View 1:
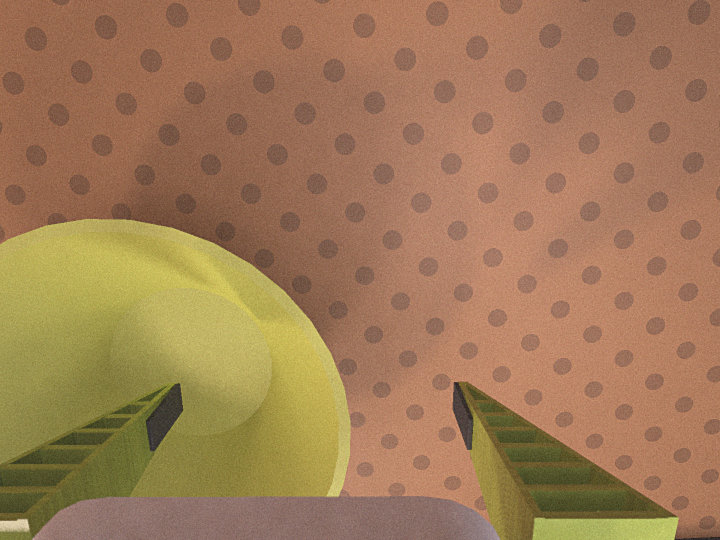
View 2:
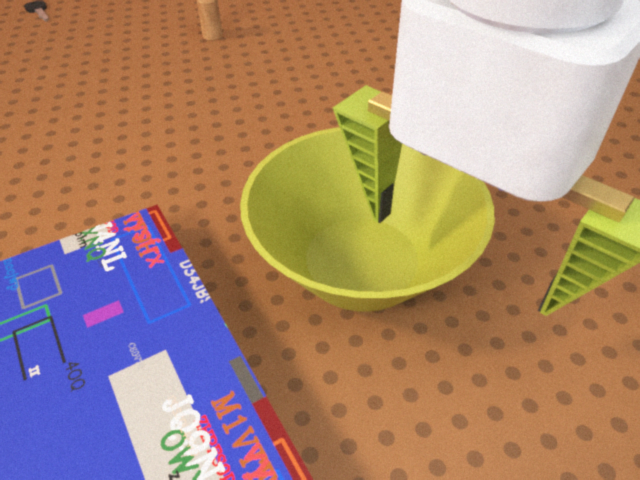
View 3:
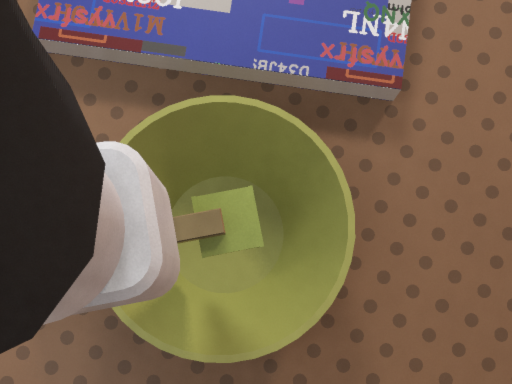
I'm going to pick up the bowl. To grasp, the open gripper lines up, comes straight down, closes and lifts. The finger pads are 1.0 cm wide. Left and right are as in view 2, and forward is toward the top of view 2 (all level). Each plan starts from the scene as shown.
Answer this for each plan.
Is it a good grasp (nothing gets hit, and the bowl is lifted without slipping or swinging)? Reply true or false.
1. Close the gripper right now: false
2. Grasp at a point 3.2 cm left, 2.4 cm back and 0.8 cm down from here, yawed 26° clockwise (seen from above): false
